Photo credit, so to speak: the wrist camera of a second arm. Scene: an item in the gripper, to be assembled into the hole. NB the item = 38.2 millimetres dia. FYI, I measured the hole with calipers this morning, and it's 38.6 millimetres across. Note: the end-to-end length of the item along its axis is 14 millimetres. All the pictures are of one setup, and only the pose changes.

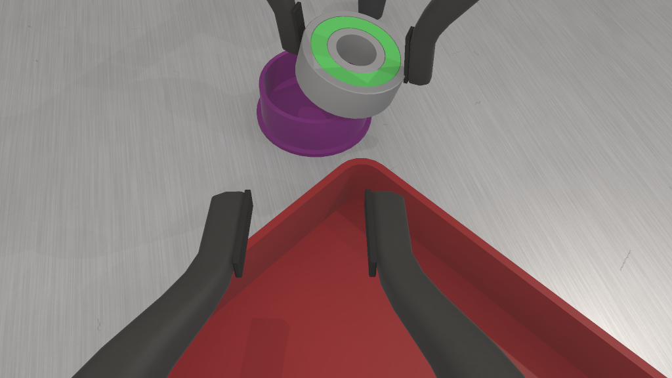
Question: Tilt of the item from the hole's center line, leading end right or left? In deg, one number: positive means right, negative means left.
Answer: -11
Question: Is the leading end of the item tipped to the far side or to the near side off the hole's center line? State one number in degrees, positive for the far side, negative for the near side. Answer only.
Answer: 5
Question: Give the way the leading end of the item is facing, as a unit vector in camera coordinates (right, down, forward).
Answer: [-0.24, 0.48, 0.84]
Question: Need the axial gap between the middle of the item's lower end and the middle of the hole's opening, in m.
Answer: 0.0042

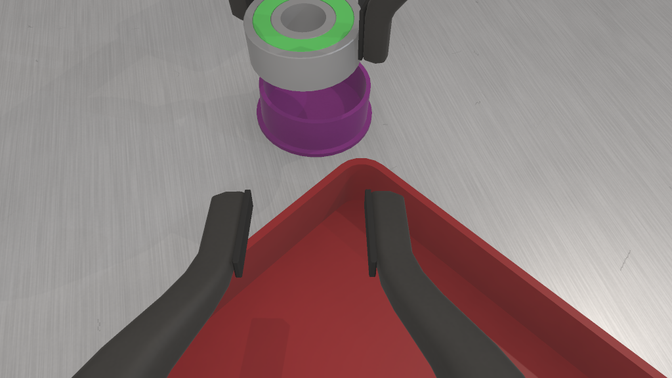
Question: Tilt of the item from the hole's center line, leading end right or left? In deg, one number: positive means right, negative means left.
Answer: 3
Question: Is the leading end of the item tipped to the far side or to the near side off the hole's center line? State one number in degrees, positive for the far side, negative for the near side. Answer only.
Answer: 1
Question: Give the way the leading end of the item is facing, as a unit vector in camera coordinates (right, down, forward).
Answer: [0.00, 0.56, 0.83]
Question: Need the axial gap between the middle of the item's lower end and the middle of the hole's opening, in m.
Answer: 0.0177

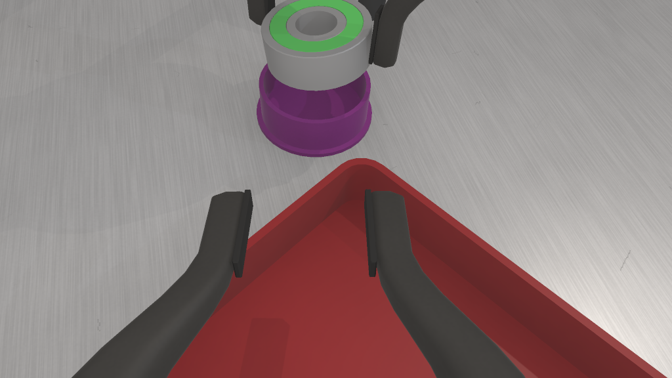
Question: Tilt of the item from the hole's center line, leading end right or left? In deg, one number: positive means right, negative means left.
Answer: 6
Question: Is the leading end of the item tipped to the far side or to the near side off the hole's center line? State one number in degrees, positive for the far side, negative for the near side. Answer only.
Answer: -3
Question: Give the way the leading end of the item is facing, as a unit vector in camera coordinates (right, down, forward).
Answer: [0.06, 0.62, 0.78]
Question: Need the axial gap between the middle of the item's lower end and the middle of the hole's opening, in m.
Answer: 0.0094

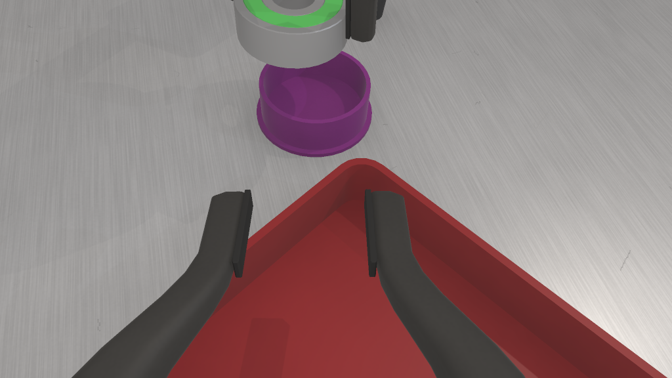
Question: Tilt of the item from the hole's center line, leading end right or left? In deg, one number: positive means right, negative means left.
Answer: -2
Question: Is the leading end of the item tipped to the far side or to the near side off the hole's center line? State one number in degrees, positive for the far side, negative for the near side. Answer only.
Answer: 0
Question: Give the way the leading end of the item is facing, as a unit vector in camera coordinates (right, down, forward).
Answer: [-0.08, 0.57, 0.82]
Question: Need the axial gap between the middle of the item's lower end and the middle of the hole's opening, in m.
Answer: 0.0202

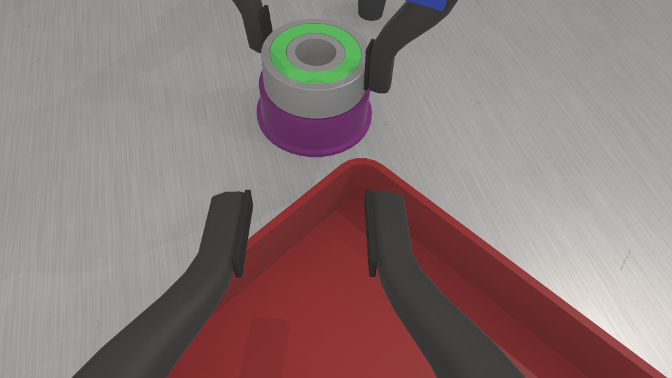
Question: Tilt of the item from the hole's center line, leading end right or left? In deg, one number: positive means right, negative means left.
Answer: 0
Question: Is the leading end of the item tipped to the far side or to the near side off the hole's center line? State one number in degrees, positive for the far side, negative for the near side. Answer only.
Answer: 0
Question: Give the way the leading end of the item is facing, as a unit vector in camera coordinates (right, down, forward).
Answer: [-0.05, 0.58, 0.82]
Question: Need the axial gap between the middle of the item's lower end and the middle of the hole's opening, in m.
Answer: 0.0005

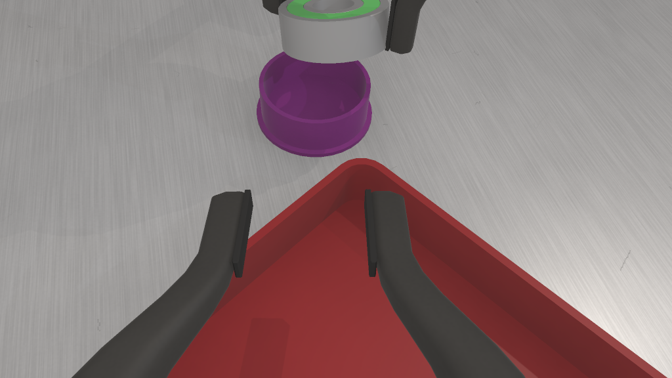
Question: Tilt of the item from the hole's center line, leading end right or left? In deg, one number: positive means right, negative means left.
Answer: 6
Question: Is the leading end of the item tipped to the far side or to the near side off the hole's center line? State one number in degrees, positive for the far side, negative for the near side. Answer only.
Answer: -19
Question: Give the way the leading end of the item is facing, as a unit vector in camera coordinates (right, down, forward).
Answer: [0.05, 0.81, 0.58]
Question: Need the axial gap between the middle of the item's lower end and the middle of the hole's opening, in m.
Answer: 0.0134

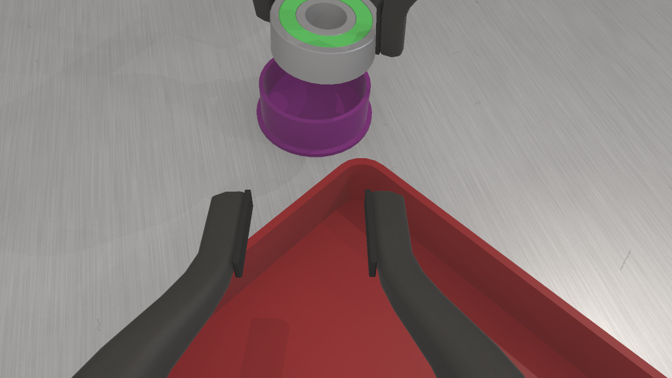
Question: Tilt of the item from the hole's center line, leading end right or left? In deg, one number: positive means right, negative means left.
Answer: -2
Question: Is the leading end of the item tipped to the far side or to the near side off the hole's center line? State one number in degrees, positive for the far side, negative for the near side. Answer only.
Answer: 1
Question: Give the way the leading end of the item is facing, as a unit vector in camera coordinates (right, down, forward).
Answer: [-0.09, 0.56, 0.82]
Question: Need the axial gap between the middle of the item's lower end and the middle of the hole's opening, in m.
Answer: 0.0107
